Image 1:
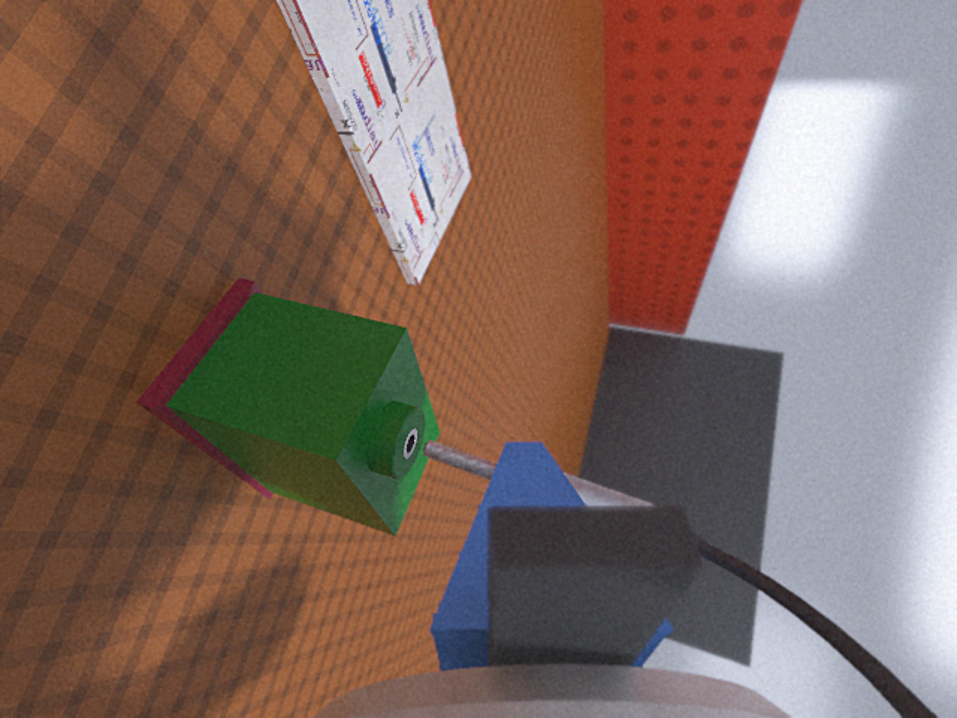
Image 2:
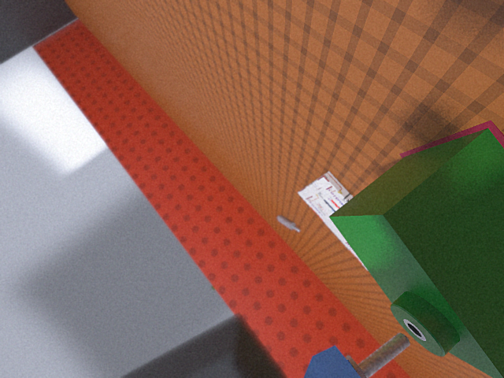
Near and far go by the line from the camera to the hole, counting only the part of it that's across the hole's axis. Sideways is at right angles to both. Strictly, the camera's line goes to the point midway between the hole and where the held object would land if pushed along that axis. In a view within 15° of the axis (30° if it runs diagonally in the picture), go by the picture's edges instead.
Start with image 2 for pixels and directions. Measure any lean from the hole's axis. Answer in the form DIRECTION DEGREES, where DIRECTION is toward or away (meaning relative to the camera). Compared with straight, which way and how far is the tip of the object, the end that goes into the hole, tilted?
away 5
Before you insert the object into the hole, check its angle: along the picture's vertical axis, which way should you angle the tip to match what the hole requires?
Up
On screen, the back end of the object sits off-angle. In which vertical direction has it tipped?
Up
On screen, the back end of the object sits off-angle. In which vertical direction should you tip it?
Down
